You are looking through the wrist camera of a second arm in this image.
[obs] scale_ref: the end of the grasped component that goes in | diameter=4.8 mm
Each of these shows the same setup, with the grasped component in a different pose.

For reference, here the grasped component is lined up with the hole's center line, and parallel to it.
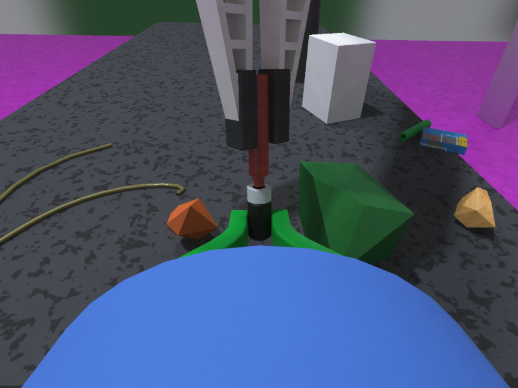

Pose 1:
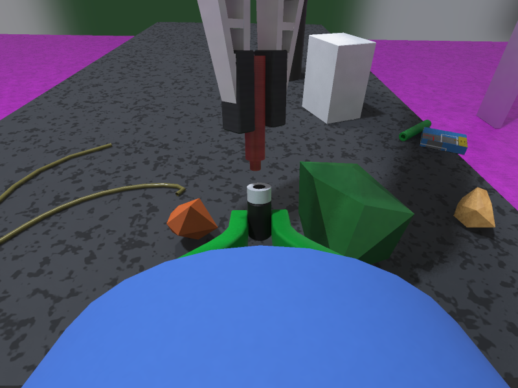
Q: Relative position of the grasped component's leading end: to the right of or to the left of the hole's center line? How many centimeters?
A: Left, 0.14 cm
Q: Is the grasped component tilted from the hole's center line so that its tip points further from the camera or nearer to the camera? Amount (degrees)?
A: Further, 3 degrees
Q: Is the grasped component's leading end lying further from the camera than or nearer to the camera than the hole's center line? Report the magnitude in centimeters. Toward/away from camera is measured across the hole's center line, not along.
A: Further, 0.18 cm
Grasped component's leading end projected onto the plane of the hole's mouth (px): (255,185)

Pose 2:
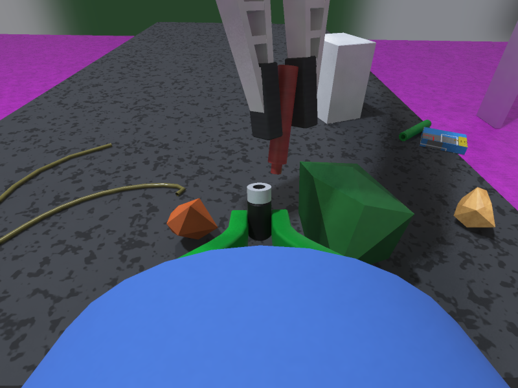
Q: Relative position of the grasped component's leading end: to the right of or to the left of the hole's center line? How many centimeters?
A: Right, 0.74 cm
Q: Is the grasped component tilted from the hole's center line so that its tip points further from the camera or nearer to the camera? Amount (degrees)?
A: Nearer, 5 degrees
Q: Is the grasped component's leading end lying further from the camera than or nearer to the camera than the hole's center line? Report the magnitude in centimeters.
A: Further, 0.65 cm
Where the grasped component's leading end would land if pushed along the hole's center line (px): (275,181)

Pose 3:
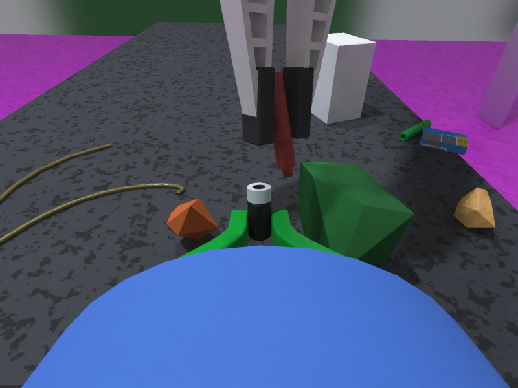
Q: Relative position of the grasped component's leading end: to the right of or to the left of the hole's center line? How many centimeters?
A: Right, 1.30 cm
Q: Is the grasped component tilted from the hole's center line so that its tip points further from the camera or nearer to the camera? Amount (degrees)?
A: Further, 8 degrees
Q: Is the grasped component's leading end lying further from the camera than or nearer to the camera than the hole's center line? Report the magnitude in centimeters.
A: Further, 1.07 cm
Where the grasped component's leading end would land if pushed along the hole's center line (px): (288,178)

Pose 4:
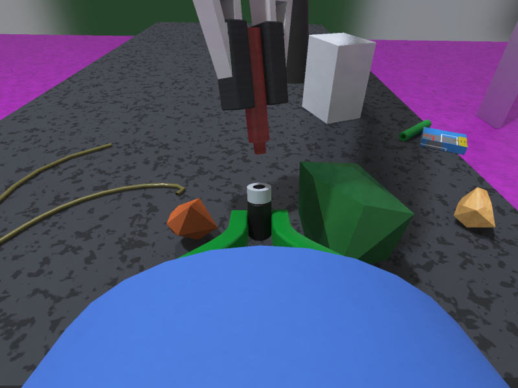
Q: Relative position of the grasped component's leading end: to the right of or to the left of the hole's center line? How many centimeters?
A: Right, 0.08 cm
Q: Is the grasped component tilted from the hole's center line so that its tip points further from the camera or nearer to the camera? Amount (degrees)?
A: Nearer, 3 degrees
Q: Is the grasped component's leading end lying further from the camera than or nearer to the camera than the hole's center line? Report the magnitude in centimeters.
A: Nearer, 0.48 cm
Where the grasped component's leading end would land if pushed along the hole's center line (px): (260,190)
